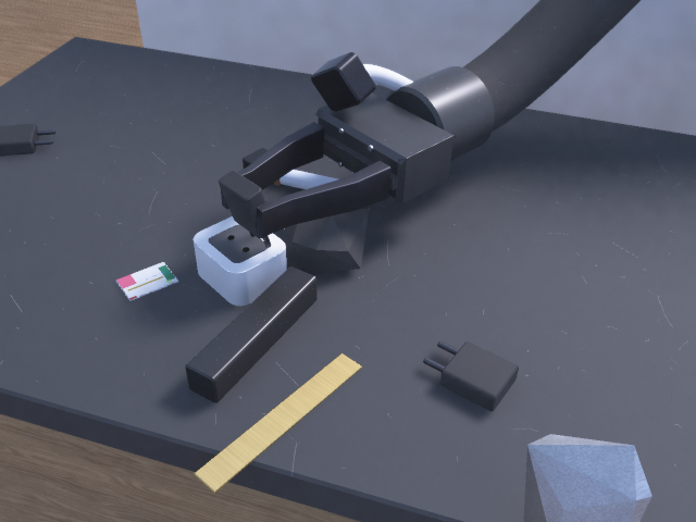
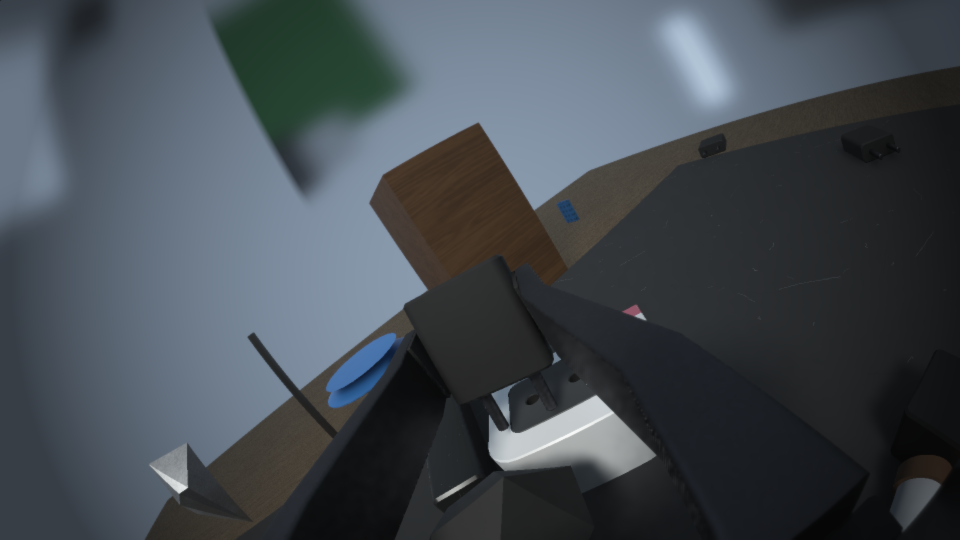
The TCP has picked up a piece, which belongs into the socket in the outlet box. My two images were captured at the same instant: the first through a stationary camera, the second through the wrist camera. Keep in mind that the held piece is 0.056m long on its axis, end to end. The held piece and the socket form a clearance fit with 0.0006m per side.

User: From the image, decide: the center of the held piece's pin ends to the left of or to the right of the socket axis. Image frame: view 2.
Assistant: Left
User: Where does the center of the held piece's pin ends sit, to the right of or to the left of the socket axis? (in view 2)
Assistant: Left
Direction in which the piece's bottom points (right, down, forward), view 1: [0.19, 0.68, 0.71]
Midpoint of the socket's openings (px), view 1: (238, 243)
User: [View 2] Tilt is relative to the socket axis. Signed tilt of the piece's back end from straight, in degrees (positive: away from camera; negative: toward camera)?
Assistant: +12°
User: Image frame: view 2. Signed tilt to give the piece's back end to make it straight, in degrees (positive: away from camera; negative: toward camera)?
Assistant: -12°
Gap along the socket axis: 2.5 mm
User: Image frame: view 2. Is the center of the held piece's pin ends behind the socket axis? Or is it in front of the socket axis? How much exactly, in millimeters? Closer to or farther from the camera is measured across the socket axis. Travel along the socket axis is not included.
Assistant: In front, 10.1 mm
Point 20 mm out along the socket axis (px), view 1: (235, 221)
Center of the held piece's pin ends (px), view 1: (261, 240)
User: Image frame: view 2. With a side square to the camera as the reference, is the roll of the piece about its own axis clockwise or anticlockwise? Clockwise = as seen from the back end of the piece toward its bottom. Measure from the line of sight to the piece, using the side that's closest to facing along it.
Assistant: Clockwise
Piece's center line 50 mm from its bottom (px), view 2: (460, 295)
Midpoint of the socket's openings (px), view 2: (553, 388)
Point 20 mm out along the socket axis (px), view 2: (528, 350)
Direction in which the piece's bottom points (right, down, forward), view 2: [0.47, 0.88, 0.03]
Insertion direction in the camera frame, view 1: [-0.02, 0.77, 0.64]
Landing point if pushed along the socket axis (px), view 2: (531, 422)
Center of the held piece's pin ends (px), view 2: (528, 418)
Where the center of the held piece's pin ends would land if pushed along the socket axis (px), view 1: (261, 243)
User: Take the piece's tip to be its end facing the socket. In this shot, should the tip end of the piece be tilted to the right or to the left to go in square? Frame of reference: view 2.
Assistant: It should be tilted to the right.
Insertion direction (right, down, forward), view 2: [0.53, 0.81, 0.24]
